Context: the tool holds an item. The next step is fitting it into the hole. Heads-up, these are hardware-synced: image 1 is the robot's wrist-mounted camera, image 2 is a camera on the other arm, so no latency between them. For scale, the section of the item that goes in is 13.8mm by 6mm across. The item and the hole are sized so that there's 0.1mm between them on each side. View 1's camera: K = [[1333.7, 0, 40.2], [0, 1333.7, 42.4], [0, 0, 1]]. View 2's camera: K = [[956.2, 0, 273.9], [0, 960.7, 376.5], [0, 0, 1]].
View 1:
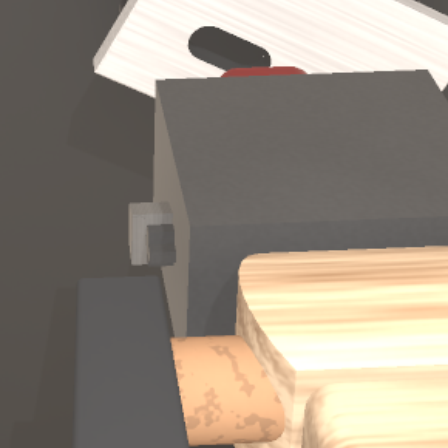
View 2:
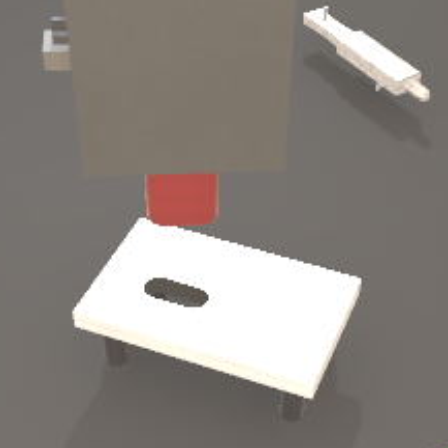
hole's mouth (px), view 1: (229, 53)
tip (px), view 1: (262, 84)
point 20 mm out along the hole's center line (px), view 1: (248, 122)
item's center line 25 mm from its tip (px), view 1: (298, 179)
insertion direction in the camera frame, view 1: [-0.01, -0.49, 0.87]
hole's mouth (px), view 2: (176, 292)
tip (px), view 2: (182, 216)
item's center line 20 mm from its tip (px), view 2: (180, 126)
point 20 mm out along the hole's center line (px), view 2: (171, 216)
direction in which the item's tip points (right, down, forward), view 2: [-0.05, 0.69, 0.73]
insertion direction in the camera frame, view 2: [-0.04, 0.65, 0.76]
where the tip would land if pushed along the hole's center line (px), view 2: (185, 278)
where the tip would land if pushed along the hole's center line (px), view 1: (245, 29)
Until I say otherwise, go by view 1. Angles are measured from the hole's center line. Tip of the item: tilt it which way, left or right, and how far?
2° to the right
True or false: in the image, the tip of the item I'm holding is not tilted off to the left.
False
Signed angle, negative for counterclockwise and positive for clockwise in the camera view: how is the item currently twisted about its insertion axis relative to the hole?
-28°
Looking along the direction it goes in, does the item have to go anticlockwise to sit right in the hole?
No
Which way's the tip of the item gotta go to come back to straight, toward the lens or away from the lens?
Toward
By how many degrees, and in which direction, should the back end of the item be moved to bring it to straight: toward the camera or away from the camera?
2°, away from the camera
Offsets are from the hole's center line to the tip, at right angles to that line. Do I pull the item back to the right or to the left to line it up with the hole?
left
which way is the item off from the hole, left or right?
right
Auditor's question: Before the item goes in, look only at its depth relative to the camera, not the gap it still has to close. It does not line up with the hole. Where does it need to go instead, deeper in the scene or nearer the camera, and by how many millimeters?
Deeper in the scene, 3 mm
